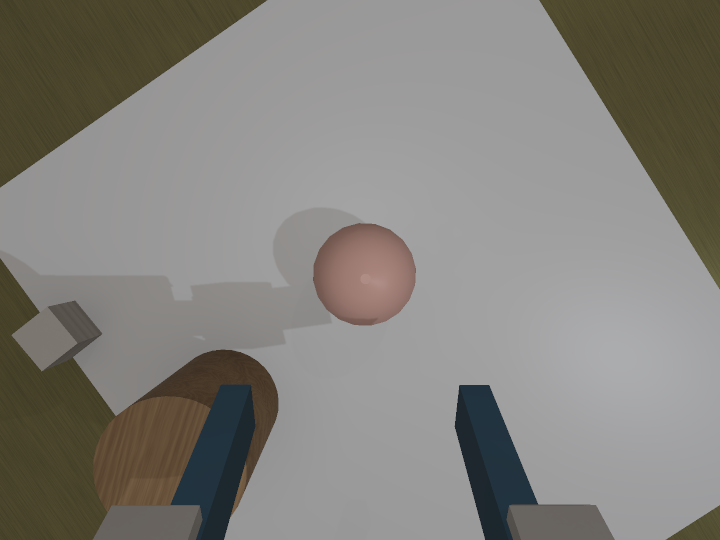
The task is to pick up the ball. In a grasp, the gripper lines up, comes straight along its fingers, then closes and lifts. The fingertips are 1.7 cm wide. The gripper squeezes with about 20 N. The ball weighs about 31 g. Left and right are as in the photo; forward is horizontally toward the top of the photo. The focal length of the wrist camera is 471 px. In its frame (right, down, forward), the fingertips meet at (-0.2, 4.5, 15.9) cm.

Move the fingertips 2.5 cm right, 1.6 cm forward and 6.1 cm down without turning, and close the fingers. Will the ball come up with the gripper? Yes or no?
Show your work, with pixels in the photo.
Open fingertips: (335, 323) and (481, 324)
Their height above the table: 2.0 cm
Way in: a finger hits the ball at (334, 315).
Answer: No
